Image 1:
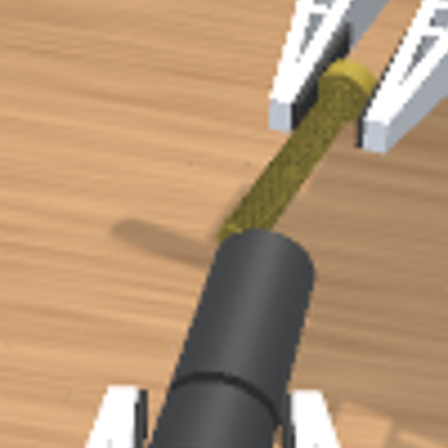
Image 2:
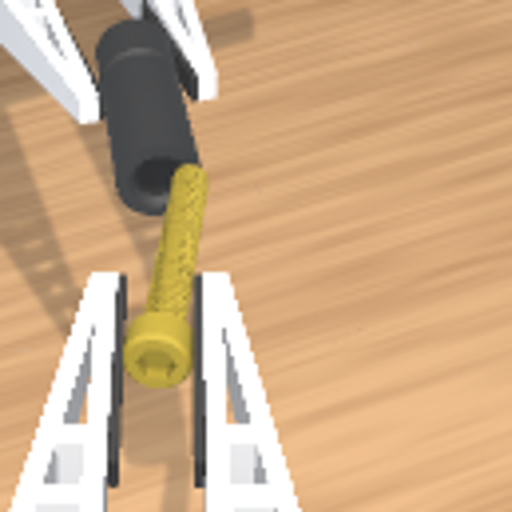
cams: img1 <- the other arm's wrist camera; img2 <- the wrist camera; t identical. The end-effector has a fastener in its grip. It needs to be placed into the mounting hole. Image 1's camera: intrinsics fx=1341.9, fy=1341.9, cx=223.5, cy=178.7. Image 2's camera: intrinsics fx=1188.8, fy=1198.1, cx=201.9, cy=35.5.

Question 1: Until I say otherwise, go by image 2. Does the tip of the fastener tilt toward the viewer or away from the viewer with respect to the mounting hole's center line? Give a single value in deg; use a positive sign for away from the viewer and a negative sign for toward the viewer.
+7
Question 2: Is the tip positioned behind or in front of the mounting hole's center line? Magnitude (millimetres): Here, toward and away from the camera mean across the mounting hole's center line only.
1 mm in front
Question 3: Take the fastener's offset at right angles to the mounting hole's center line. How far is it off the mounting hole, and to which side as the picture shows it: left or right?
4 mm to the right
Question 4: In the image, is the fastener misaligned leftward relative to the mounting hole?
No
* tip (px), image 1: (234, 244)
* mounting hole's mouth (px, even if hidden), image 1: (264, 270)
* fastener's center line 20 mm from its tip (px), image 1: (305, 147)
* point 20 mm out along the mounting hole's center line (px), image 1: (294, 169)
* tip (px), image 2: (191, 179)
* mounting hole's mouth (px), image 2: (159, 181)
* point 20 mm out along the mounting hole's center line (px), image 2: (180, 283)
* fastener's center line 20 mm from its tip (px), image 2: (173, 273)
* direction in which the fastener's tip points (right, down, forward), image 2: [0.10, -0.45, 0.89]
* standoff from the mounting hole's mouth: 2 mm
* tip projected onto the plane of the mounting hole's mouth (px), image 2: (189, 170)
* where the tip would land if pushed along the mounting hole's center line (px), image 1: (230, 255)
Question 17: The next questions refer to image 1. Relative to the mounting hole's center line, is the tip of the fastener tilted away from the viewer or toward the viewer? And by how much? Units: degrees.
7° away
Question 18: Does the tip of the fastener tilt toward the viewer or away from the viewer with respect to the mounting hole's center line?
away
